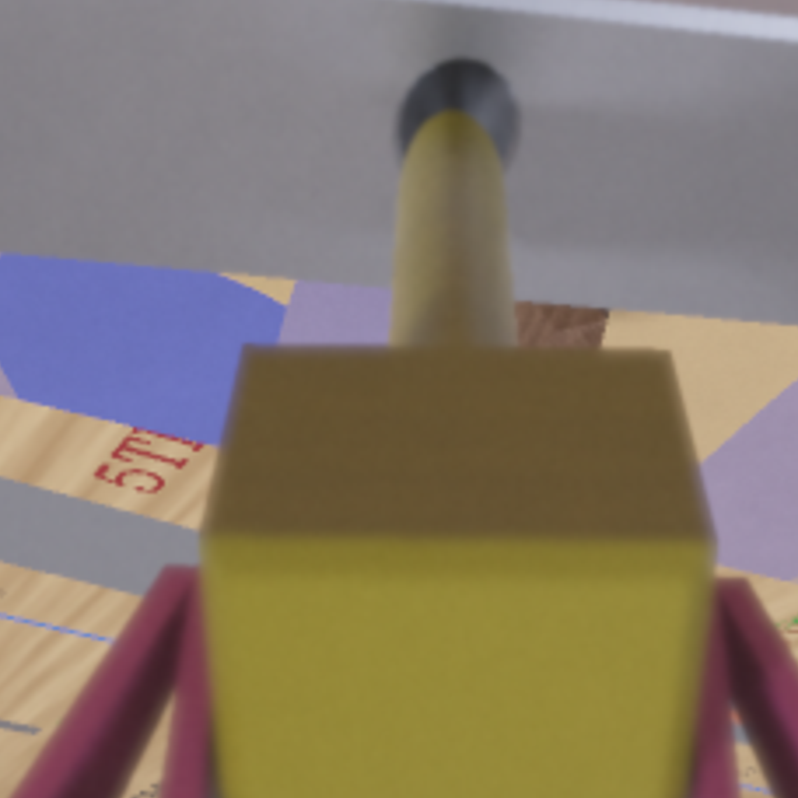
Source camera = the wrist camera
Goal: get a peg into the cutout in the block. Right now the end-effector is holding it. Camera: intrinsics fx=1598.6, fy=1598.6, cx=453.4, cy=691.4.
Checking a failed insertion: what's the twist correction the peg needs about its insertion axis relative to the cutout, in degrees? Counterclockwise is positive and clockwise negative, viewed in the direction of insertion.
-6°
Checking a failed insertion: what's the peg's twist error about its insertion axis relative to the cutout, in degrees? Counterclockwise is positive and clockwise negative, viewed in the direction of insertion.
6°
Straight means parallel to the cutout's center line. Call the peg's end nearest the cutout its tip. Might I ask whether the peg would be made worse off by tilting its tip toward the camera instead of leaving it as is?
No
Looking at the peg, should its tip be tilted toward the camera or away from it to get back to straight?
toward
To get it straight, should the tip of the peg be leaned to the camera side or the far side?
Lean it 32° to the camera side.
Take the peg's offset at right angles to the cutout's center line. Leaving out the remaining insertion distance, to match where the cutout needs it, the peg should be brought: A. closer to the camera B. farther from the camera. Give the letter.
A
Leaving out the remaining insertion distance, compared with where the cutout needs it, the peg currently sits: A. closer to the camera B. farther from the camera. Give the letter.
B
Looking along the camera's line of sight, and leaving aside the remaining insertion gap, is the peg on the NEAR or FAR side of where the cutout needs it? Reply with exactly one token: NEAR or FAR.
FAR
